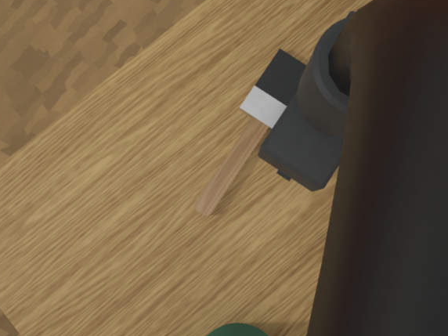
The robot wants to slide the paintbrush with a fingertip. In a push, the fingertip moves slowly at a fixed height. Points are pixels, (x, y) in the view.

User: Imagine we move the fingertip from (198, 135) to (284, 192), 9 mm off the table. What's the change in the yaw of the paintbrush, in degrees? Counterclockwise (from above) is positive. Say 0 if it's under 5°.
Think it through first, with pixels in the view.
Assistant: In the view, it goes mostly right.
The center of mass is at (261, 121).
The push's line passes below the center of mass.
Pushing right, below the center of mass, turns it counterclockwise.
Answer: 41
